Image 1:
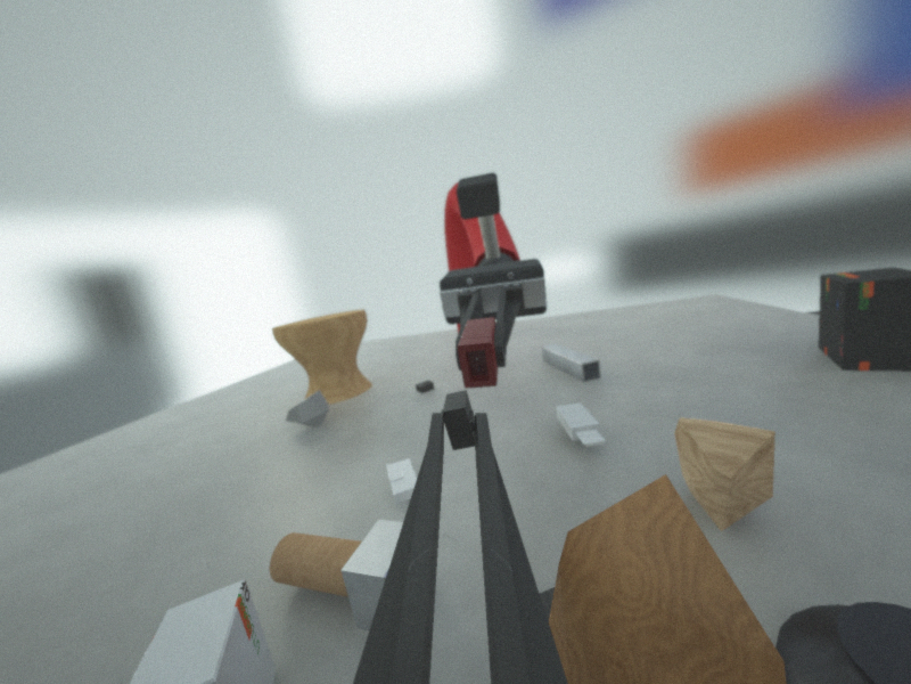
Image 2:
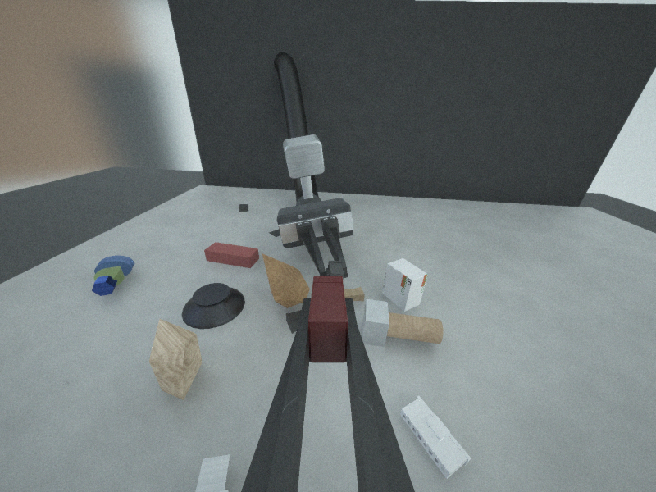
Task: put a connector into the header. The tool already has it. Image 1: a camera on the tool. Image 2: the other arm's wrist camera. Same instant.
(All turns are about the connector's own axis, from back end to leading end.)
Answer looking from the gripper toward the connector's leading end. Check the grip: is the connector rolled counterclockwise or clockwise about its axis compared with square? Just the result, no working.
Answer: counterclockwise

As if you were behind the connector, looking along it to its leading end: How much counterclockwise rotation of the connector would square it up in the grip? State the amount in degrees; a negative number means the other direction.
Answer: -15

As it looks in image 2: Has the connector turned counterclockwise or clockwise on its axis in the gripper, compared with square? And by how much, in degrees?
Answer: clockwise, 15°
